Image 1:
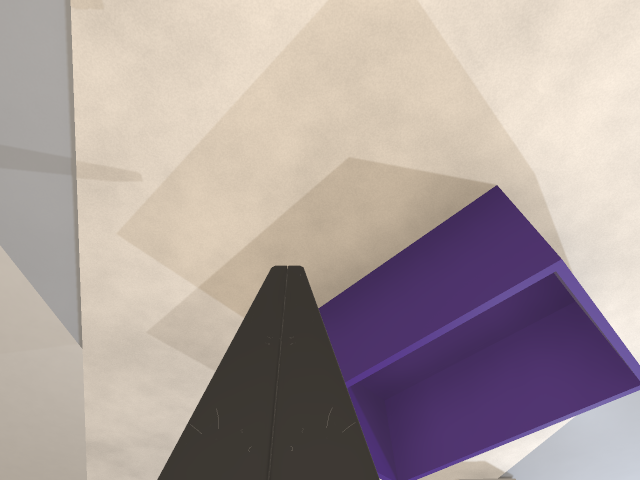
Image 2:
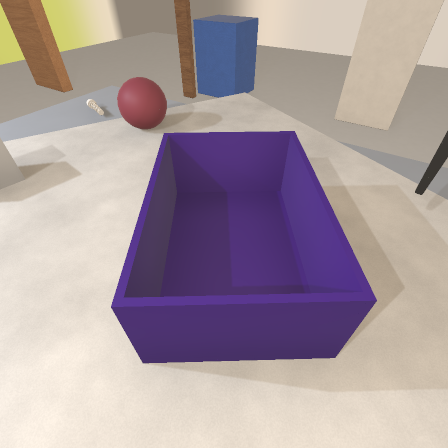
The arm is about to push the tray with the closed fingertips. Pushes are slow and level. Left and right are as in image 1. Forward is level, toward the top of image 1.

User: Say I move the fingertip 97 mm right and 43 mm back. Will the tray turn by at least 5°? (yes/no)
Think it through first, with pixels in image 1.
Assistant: The push goes from [287, 269] to [510, 341].
In image 1, it goes mostly right.
The center of mass is at [437, 344]. Projected to the push's height, it's at [454, 395].
The push's line passes above the center of mass.
Pushing right, above the center of mass, turns it clockwise.
Answer: yes

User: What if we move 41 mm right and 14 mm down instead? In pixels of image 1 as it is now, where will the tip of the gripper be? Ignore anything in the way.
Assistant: [388, 246]

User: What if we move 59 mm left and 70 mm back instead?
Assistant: [172, 383]
